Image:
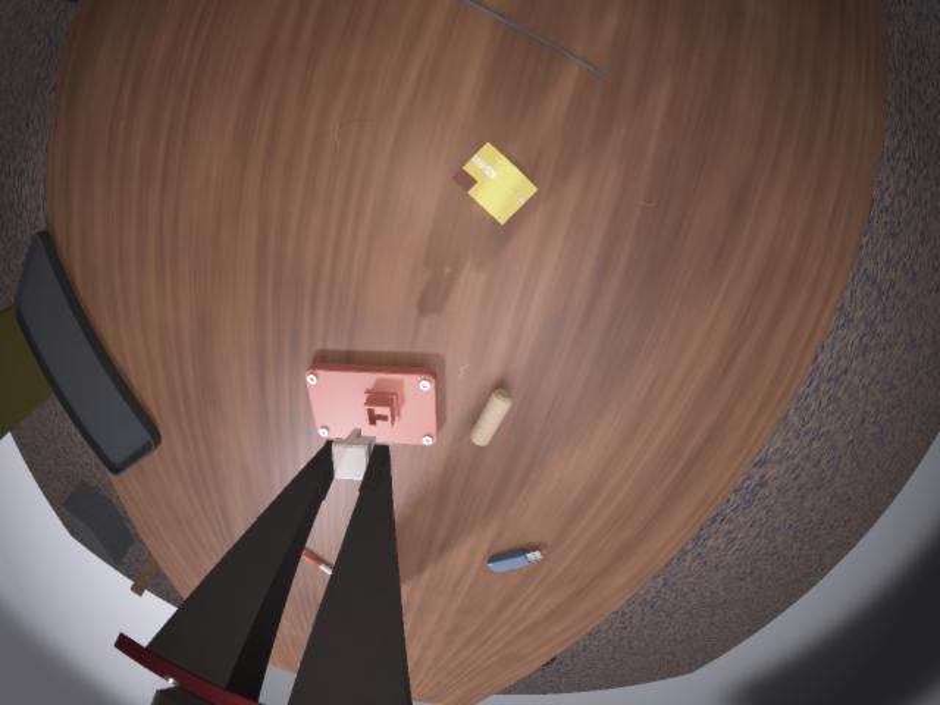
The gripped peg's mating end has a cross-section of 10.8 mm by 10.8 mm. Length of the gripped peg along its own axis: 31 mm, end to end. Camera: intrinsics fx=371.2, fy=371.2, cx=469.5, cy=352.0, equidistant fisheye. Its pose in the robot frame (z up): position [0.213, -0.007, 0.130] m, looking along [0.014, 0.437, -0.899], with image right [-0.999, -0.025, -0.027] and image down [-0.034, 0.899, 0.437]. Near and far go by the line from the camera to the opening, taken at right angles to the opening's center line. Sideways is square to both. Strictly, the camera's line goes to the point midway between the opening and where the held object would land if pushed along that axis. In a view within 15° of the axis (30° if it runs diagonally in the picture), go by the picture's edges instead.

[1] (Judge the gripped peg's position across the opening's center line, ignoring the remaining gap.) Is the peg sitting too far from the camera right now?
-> No

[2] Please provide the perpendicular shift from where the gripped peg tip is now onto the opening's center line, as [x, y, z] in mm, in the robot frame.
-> [0.1, 5.0, 0.0]

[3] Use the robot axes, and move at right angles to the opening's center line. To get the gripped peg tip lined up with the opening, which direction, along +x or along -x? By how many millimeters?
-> +x, 0.1 mm

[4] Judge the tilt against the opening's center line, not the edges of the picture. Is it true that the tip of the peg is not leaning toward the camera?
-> Yes

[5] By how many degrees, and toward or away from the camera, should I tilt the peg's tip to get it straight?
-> 21.4 degrees, toward the camera.

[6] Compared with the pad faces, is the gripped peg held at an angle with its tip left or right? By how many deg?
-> left, 5.0°
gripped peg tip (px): (365, 439)
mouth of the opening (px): (377, 417)
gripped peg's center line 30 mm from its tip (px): (350, 461)
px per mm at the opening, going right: 1.8
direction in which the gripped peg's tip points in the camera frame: [-0.07, -0.09, 0.99]
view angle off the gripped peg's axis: 21.9°
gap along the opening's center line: 24.9 mm
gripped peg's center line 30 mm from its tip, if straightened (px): (347, 483)
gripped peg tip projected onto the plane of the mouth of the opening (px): (377, 409)
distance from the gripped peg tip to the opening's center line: 5.0 mm
